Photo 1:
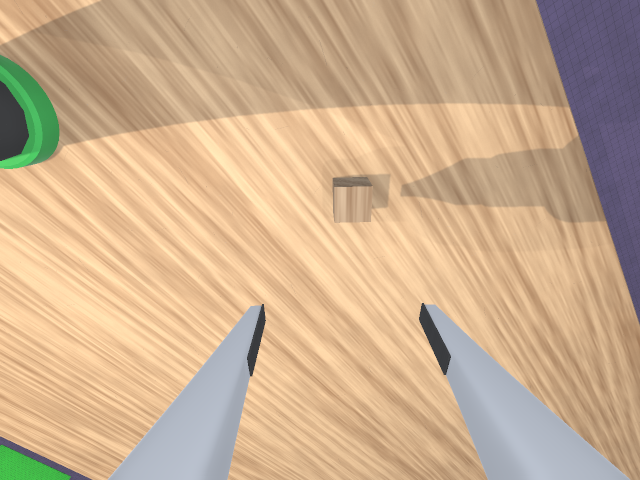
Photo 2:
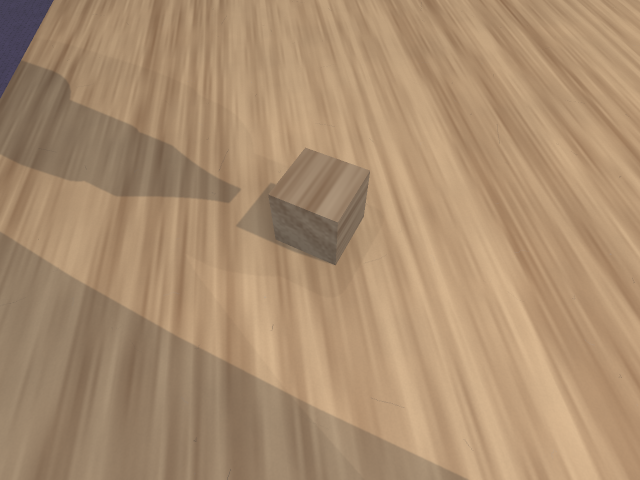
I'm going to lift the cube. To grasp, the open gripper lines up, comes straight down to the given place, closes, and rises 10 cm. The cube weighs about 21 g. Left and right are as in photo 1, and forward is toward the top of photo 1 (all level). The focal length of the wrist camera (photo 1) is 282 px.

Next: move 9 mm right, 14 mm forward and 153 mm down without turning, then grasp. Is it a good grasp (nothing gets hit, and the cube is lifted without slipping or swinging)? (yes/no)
yes

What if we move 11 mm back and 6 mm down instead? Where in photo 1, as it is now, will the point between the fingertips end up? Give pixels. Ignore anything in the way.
(340, 320)

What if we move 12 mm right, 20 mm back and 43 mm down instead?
(354, 291)
